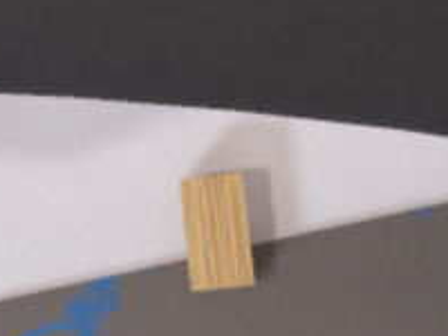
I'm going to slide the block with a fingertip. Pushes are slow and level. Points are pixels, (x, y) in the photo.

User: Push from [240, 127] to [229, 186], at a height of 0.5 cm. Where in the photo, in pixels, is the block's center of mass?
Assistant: [216, 232]

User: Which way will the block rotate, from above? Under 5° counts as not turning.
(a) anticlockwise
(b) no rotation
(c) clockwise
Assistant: b
